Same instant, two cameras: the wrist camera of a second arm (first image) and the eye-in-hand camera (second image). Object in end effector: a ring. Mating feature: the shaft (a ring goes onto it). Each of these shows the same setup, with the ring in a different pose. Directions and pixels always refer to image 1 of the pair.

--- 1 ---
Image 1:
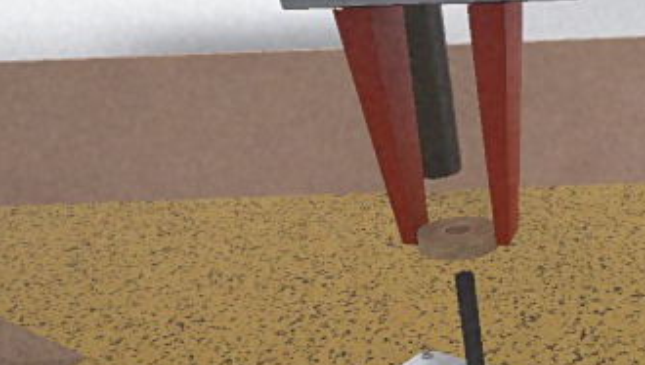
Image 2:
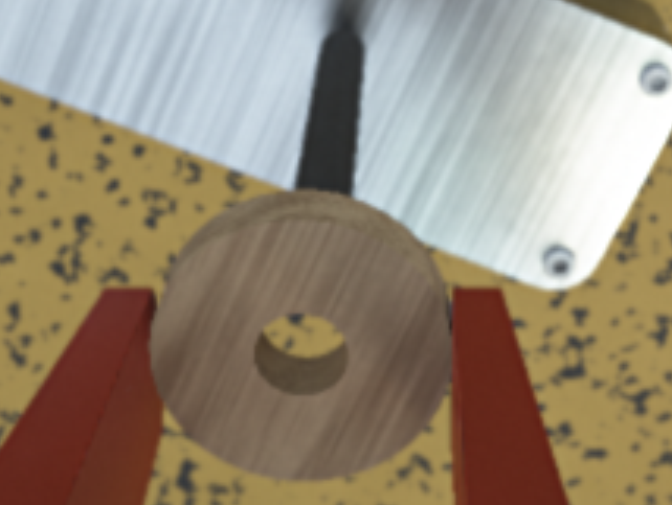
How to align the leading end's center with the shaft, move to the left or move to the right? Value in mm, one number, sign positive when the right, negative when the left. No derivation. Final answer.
0.0
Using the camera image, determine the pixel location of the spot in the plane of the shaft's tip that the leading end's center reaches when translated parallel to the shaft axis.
x=463, y=273

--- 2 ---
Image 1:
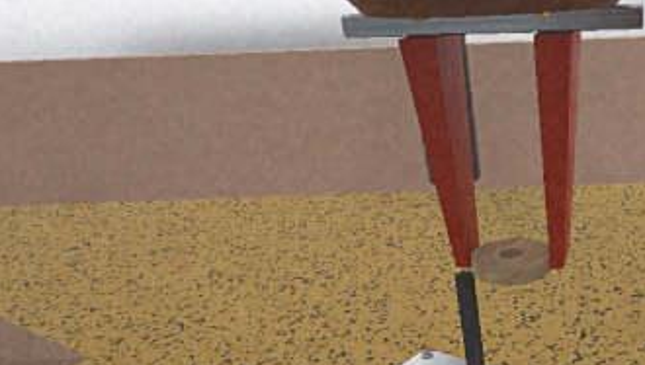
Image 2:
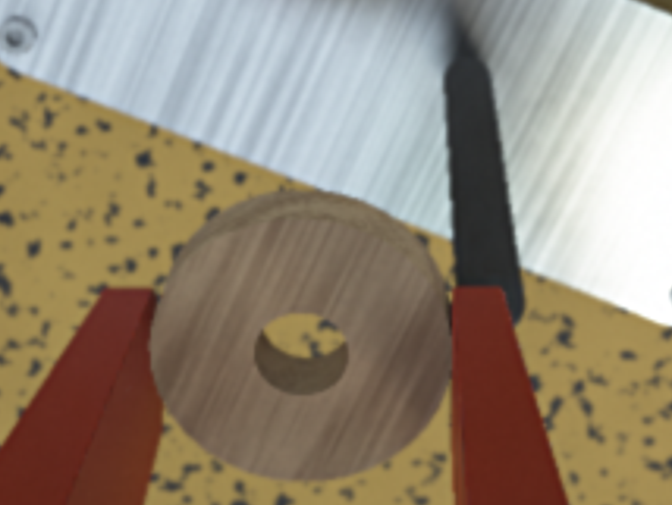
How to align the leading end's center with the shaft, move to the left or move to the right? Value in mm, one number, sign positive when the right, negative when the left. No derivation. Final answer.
-16.9
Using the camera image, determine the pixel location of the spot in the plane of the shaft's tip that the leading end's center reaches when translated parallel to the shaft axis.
x=513, y=275

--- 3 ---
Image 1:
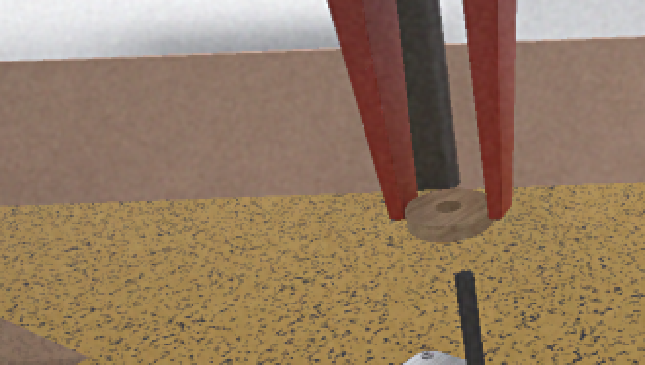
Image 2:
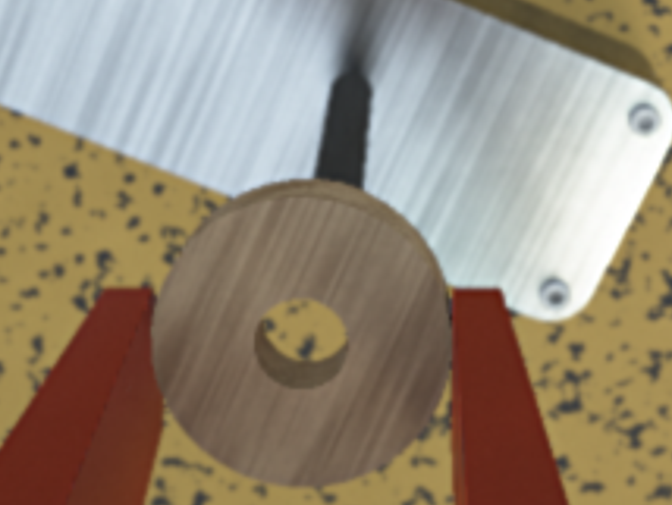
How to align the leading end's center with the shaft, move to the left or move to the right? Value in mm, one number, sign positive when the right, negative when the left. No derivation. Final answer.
2.1
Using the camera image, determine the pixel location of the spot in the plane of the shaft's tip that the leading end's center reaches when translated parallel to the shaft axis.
x=458, y=281

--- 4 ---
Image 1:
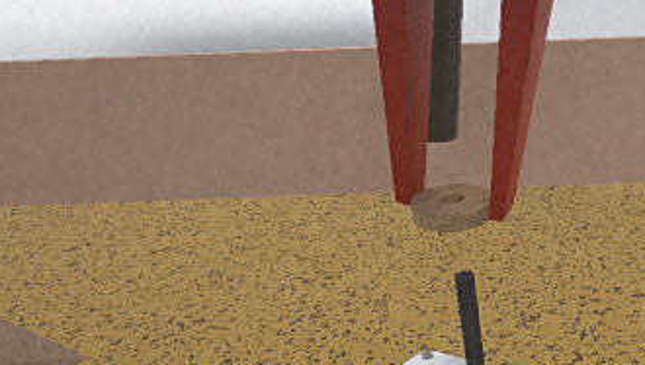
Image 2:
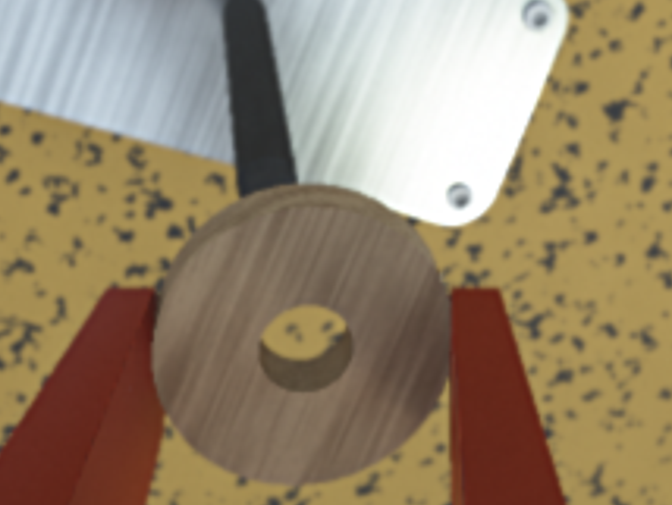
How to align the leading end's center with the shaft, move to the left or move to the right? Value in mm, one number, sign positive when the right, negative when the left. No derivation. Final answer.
0.7
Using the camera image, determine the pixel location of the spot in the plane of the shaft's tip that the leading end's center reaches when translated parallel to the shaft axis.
x=461, y=269

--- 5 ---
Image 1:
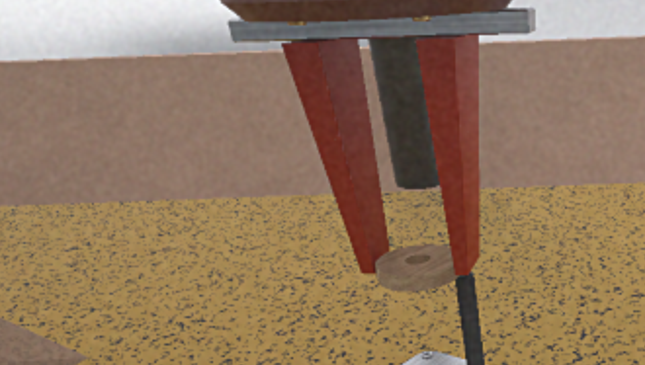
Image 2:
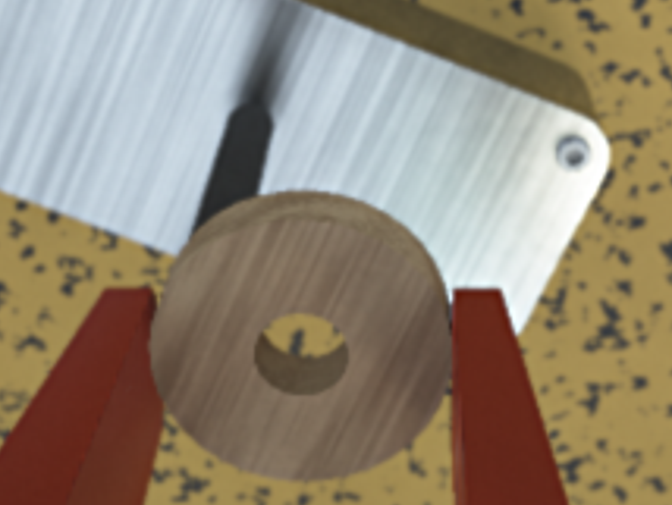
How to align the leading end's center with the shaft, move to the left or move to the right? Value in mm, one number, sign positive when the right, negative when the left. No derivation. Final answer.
14.7
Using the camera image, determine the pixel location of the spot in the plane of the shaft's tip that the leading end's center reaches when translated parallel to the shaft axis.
x=421, y=282

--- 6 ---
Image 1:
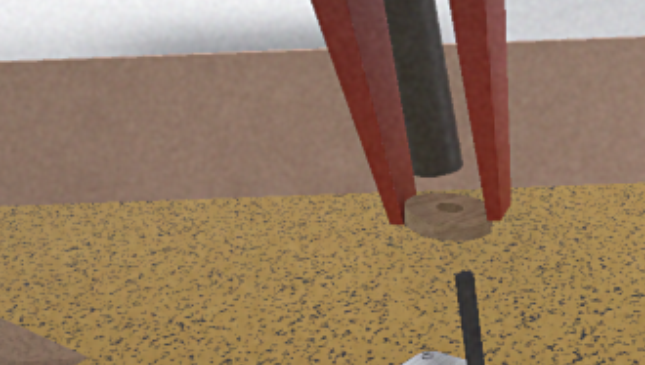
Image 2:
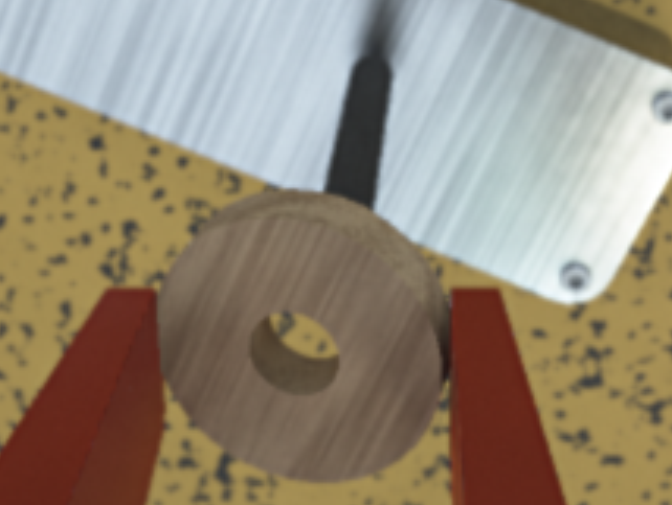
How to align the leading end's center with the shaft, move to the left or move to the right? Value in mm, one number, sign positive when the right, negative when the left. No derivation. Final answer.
2.8
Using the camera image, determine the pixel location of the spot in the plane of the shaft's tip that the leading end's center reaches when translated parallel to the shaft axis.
x=456, y=283
